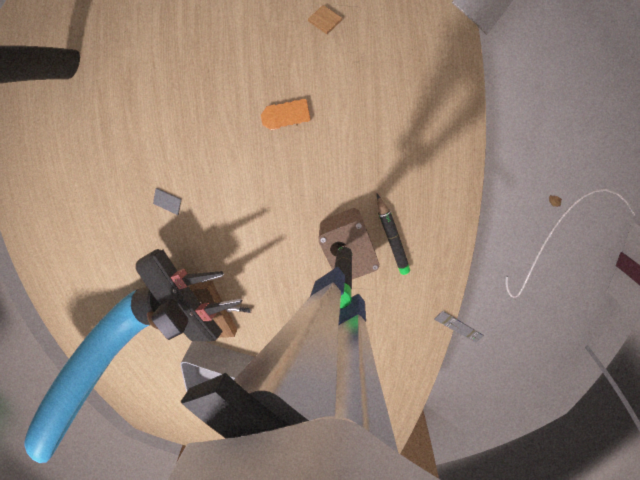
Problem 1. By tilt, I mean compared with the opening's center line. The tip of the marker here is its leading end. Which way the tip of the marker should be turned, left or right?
It should be turned to the left.
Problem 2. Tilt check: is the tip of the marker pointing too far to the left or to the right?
right
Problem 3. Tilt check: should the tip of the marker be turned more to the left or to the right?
left
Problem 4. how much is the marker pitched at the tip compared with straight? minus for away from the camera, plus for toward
-9°
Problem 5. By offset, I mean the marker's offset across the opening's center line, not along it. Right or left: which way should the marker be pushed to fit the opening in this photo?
It should be pushed to the left.
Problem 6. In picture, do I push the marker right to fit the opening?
No
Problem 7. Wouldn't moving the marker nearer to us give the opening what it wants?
No
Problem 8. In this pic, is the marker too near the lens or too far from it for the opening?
Too near
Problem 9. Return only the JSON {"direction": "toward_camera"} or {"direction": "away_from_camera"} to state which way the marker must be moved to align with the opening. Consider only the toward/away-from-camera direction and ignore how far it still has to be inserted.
{"direction": "away_from_camera"}
